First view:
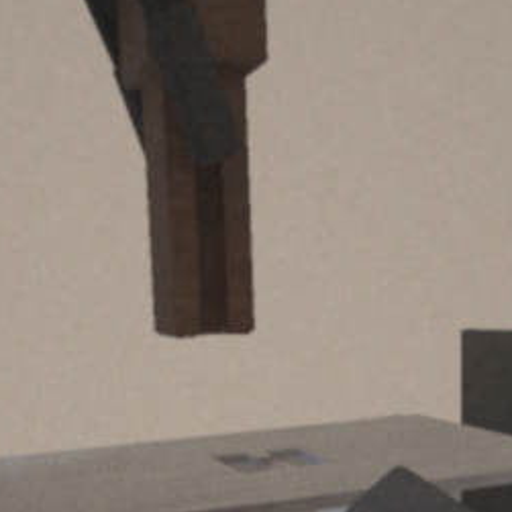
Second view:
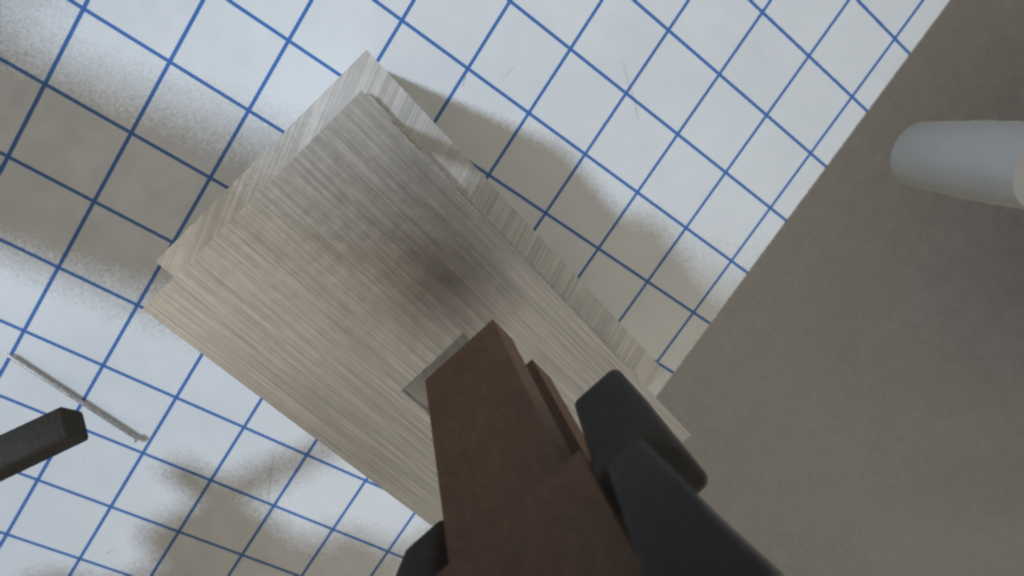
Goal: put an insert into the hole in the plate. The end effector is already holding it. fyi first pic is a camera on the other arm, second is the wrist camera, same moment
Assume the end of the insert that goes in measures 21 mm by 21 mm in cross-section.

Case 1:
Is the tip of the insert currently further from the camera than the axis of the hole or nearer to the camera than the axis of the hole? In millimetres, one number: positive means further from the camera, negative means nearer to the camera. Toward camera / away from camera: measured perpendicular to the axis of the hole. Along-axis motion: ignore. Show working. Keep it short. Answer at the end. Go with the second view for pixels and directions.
The second view: leading end at [488, 376], hole at [461, 389]
The first view: leading end at [203, 334], hole at [271, 458]
Let g be the gap along the axis, d the offset away from the second view's camera, and s the offset to the right in the second view
s ≈ 7.6 mm
In the second view it looks -1.3 mm out along the axis: 0.46 g + 0.89 d - 0.04 s = -1.3
In the first view it looks 32.7 mm out along the axis: 0.98 g - 0.02 d + 0.21 s = 32.7
Solving: g = 31.4 mm, d = -17.3 mm
=> -17.3
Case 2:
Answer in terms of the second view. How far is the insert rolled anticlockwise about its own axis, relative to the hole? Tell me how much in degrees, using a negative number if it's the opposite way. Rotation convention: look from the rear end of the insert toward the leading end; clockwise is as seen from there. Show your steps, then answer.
Across its leading end, its midline runs from [459, 402] to [517, 350]
Matched to the hole, that would run from [459, 403] to [516, 349]
So it's rolled about 1° clockwise
=> -1
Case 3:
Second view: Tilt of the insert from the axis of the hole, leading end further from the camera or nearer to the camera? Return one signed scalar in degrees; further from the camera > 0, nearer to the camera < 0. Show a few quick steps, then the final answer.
If it were straight, the insert would be seen about 27° from end-on
It's seen about 27° from end-on
Its rear end leans 27 - 27 = 0°
=> 0
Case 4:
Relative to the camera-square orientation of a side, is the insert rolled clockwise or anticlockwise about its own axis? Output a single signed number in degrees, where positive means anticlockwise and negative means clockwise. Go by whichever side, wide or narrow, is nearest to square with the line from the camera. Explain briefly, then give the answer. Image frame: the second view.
Across its leading end, its midline runs from [459, 402] to [517, 350]
Square to the camera, that would run from [450, 390] to [525, 362]
So it's rolled about 24° anticlockwise
=> 24
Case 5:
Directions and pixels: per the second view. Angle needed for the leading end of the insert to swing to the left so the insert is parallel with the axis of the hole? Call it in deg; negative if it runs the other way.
0
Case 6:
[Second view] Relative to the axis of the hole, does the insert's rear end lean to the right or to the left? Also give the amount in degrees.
0°
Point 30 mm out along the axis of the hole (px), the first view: [267, 340]
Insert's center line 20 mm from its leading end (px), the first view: [199, 257]
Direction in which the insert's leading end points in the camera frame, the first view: [0.04, 0.99, 0.14]
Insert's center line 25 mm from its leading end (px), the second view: [507, 431]
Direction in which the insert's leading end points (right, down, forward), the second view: [-0.19, -0.29, 0.94]
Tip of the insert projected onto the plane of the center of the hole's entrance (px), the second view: [471, 328]
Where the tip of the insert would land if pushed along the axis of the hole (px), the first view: [208, 452]
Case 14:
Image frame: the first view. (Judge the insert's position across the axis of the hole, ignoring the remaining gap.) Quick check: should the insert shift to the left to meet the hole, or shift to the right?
It should shift to the right.
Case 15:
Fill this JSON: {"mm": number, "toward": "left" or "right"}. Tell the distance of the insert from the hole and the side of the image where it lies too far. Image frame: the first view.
{"mm": 16.3, "toward": "left"}
